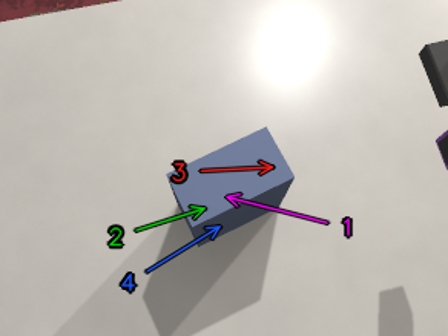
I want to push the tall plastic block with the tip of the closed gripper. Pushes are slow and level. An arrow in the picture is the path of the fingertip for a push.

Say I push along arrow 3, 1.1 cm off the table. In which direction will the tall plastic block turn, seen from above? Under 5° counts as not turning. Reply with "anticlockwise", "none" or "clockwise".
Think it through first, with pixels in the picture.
The push goes from (200, 170) to (272, 167).
In the picture, it goes mostly right.
The center of mass is at (229, 192). Projected to the push's height, it's at (228, 202).
The push's line passes above the center of mass.
Pushing right, above the center of mass, turns it clockwise.
Answer: clockwise
